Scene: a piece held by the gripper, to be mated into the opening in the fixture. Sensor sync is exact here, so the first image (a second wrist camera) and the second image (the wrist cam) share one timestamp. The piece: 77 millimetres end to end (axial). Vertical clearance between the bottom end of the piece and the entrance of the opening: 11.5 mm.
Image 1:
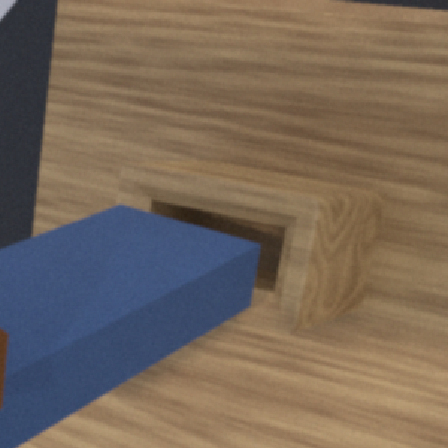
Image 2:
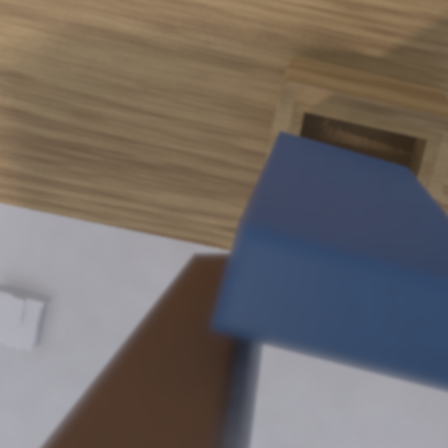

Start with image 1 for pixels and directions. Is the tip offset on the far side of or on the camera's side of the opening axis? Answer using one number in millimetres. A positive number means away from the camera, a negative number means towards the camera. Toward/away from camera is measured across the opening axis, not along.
-3.7

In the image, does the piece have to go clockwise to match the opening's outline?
No.

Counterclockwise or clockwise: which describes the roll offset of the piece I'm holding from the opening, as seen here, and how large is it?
Clockwise, 3°.

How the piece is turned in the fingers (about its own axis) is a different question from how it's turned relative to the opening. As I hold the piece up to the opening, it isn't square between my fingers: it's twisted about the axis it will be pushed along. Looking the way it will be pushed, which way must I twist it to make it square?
Counterclockwise

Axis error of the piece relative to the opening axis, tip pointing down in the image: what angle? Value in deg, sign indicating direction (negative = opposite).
-9

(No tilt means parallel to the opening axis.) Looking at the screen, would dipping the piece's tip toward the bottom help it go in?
Yes

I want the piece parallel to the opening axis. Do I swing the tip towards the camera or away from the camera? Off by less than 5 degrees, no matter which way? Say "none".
none

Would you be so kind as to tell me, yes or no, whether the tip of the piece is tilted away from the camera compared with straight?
No
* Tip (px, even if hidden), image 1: (187, 252)
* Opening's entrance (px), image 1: (204, 245)
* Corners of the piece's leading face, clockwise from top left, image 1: (128, 209), (257, 247), (248, 296), (123, 257)
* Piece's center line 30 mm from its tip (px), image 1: (42, 321)
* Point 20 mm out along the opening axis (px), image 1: (126, 258)
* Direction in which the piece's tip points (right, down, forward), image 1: [0.58, -0.36, 0.73]
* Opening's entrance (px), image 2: (360, 154)
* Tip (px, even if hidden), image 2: (337, 173)
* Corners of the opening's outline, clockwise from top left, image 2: (303, 114), (428, 142), (415, 192), (293, 165)
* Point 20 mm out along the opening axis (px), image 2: (362, 191)
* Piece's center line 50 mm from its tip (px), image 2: (349, 239)
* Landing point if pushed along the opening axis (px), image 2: (337, 153)
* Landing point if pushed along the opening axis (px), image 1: (229, 245)

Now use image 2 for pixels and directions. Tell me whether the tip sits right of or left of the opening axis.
Left

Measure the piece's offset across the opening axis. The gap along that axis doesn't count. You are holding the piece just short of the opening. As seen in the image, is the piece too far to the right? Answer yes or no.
No

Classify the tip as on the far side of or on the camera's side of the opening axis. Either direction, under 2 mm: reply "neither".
neither
